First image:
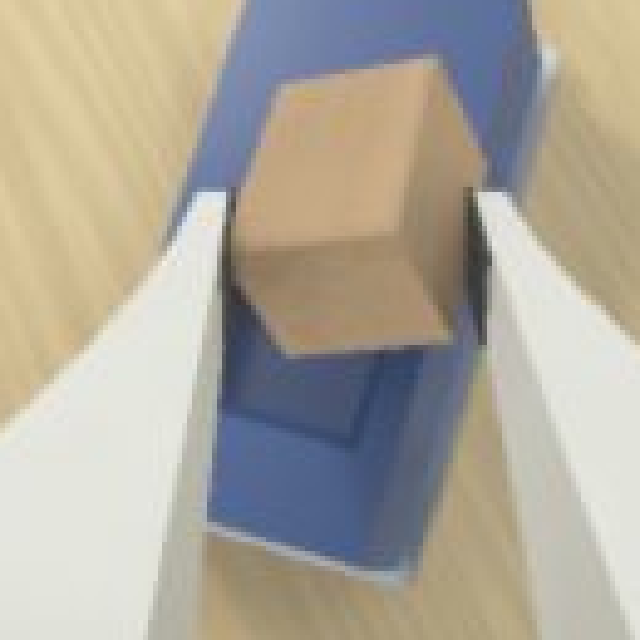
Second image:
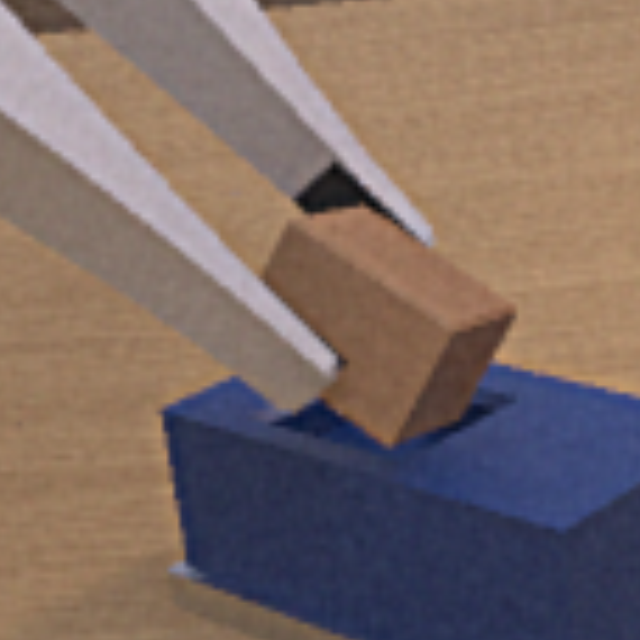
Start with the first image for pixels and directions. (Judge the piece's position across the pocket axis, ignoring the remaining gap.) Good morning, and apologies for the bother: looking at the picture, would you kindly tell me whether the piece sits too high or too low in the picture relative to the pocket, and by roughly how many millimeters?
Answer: Too high, by 3.0 mm

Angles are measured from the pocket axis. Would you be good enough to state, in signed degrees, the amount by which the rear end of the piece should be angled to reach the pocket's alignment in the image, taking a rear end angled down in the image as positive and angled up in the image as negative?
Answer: +29.6°

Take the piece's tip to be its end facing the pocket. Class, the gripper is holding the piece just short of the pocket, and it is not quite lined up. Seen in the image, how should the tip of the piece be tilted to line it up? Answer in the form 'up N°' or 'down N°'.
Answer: up 29.6°

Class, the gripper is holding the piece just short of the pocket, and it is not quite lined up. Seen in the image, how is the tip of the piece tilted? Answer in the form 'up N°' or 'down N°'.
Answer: down 29.6°

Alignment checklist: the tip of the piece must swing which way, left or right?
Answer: left

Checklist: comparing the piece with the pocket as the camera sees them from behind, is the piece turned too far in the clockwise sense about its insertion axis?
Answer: No

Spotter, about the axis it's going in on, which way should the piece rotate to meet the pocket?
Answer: Clockwise

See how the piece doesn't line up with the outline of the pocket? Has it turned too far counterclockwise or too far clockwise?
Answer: counterclockwise

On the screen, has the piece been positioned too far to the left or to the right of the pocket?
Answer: It has been positioned too far to the right.

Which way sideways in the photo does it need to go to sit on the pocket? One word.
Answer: left

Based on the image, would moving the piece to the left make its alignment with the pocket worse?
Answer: No
